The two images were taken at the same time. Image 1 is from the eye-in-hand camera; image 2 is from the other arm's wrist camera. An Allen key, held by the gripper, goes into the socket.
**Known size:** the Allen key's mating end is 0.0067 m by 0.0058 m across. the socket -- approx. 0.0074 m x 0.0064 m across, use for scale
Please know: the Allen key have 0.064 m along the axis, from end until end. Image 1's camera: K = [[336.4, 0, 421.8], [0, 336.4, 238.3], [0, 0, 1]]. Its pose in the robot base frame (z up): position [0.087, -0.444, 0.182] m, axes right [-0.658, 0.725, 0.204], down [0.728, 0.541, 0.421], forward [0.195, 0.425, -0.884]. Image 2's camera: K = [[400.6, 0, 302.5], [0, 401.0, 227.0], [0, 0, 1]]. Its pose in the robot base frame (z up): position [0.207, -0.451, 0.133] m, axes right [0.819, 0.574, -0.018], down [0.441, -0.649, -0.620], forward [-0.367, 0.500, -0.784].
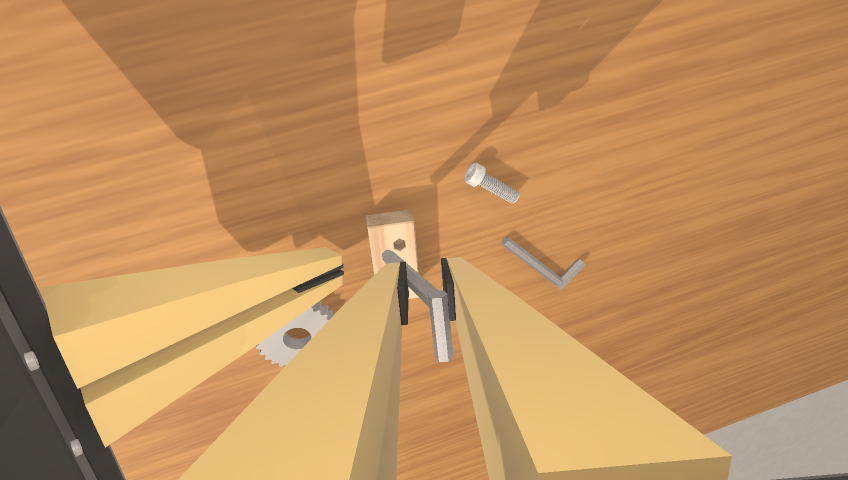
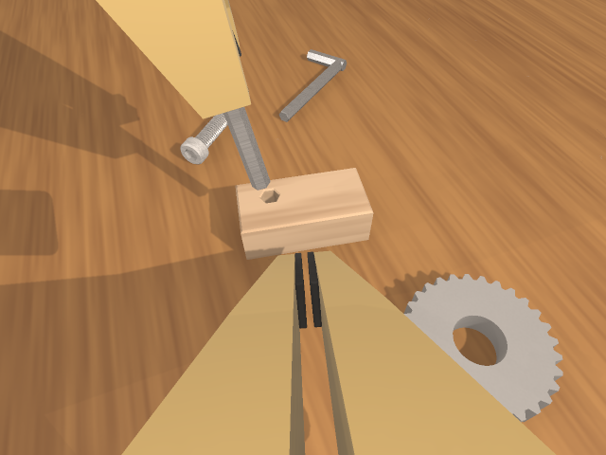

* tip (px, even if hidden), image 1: (387,255)
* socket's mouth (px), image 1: (400,245)
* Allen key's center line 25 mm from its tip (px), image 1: (403,270)
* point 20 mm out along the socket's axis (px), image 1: (405,262)
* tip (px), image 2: (261,185)
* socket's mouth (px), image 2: (269,195)
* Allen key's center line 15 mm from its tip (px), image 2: (248,148)
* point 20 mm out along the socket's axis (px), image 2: (265,156)
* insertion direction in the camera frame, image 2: [0.02, 0.62, 0.78]
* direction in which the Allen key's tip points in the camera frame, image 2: [0.23, 0.72, 0.66]
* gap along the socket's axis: 14.7 mm
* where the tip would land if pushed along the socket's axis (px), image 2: (265,212)
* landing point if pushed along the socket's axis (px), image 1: (384,242)

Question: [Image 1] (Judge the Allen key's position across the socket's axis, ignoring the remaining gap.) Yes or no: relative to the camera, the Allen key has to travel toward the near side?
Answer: No

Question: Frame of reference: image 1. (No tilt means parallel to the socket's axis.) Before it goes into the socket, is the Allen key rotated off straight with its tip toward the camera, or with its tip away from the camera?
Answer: It's rotated with its tip away from the camera.

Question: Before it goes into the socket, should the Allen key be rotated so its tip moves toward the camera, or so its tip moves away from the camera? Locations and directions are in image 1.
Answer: It should be rotated so its tip moves toward the camera.

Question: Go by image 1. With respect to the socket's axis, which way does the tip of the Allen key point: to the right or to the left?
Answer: left

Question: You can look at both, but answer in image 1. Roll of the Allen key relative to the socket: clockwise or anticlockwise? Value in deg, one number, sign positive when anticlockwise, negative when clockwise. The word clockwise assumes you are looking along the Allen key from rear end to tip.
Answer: 0

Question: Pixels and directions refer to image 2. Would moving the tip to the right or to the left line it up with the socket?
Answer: right

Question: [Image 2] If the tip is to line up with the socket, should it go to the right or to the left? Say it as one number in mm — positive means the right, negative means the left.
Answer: 2.5
